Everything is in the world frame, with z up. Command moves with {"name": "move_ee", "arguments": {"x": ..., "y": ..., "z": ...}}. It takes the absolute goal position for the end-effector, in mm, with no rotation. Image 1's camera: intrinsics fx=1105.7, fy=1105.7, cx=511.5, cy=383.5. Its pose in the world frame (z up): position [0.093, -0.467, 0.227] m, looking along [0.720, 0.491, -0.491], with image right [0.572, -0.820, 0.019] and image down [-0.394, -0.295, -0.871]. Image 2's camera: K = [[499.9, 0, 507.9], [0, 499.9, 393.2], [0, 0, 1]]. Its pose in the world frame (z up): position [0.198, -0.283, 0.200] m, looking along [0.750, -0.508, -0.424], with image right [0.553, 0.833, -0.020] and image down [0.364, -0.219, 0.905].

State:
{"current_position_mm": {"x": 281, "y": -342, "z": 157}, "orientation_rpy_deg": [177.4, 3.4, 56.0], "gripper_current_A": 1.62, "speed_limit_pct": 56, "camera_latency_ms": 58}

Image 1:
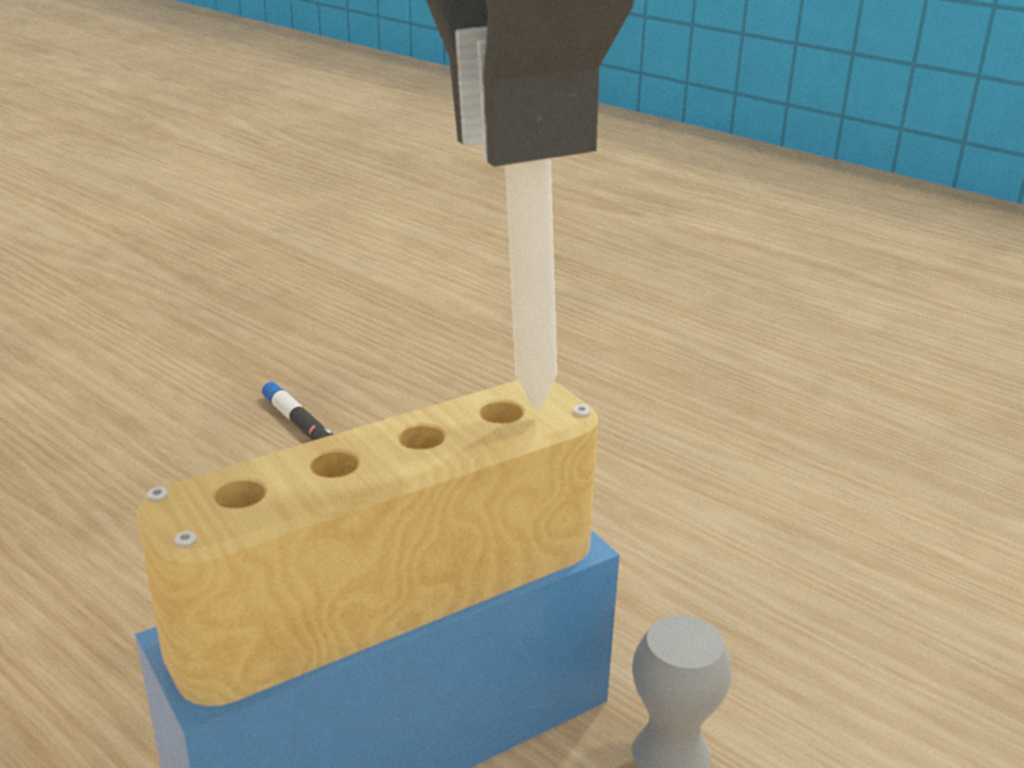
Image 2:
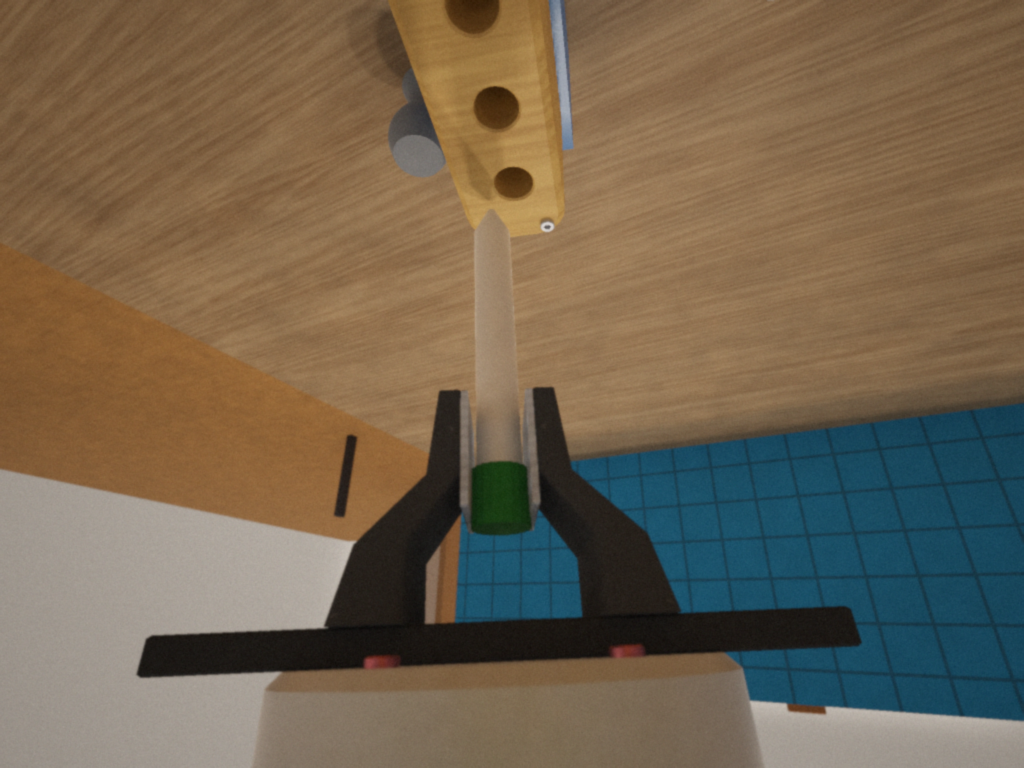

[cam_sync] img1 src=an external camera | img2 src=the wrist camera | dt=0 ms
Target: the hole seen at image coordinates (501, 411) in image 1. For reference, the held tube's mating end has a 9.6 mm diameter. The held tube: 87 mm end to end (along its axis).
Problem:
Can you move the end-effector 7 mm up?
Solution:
{"name": "move_ee", "arguments": {"x": 281, "y": -342, "z": 164}}

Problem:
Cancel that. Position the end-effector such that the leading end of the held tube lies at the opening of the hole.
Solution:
{"name": "move_ee", "arguments": {"x": 279, "y": -333, "z": 154}}

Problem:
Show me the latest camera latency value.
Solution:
58 ms
